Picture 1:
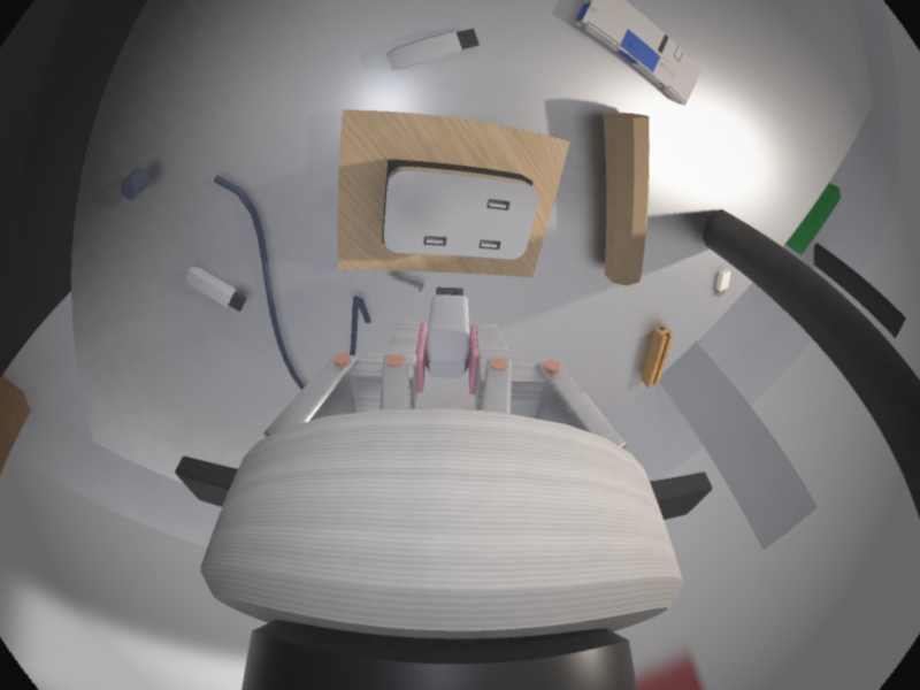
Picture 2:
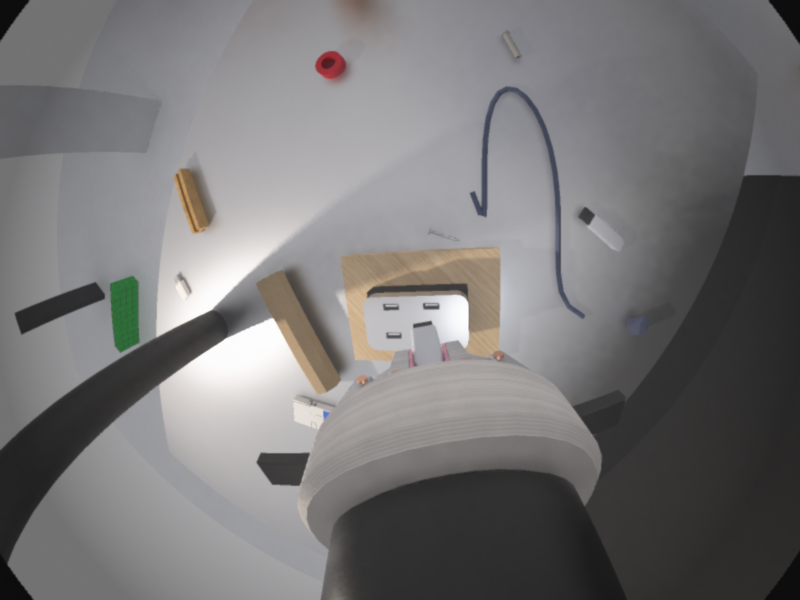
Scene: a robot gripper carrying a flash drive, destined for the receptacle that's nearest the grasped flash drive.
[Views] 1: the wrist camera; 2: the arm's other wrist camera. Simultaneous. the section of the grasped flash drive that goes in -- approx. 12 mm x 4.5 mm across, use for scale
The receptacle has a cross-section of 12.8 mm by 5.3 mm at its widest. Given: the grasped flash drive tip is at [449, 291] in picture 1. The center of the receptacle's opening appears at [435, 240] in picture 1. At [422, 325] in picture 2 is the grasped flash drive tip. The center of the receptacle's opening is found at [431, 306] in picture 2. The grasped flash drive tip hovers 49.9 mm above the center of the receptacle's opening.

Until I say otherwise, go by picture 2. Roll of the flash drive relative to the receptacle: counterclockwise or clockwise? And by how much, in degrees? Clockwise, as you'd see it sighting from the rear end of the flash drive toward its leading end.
counterclockwise, 6°
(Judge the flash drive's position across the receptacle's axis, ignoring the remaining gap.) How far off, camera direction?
3.6 mm too close to the camera.
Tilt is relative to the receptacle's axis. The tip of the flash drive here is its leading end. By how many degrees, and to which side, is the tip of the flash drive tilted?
12° to the left
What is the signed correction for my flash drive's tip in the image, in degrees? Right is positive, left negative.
12°
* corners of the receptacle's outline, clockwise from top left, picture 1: [424, 236], [446, 237], [445, 245], [423, 244]
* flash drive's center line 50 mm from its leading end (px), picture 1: [447, 362]
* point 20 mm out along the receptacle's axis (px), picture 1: [440, 255]
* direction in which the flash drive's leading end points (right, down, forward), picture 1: [-0.01, -0.58, 0.81]
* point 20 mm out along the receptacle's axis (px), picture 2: [428, 314]
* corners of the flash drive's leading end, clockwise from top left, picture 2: [412, 323], [431, 320], [432, 326], [413, 330]
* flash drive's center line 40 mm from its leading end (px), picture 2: [428, 357]
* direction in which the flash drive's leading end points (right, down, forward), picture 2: [0.00, -0.32, 0.95]
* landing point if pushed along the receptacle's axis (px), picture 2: [430, 301]
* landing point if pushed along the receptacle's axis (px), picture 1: [434, 247]
